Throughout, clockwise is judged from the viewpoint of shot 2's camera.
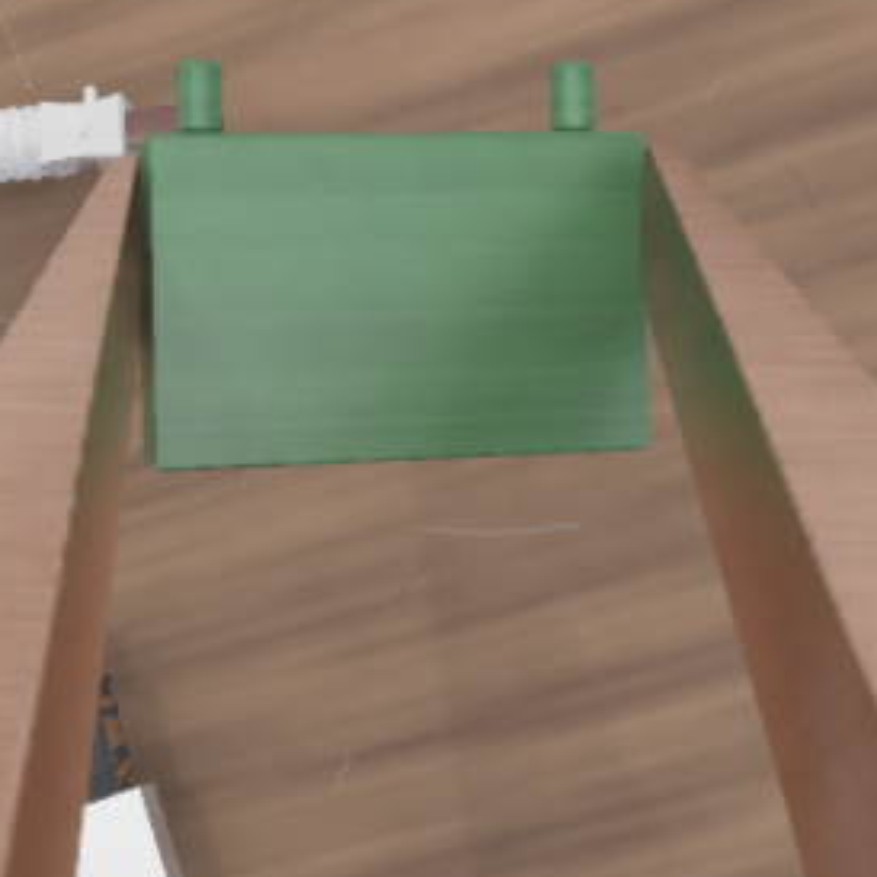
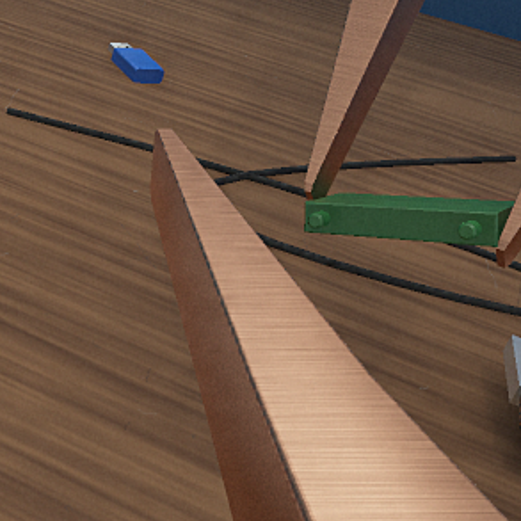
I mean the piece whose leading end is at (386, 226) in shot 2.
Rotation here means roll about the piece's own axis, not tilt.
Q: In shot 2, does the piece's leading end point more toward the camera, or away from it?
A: toward
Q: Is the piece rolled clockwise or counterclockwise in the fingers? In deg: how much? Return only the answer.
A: 14° counterclockwise
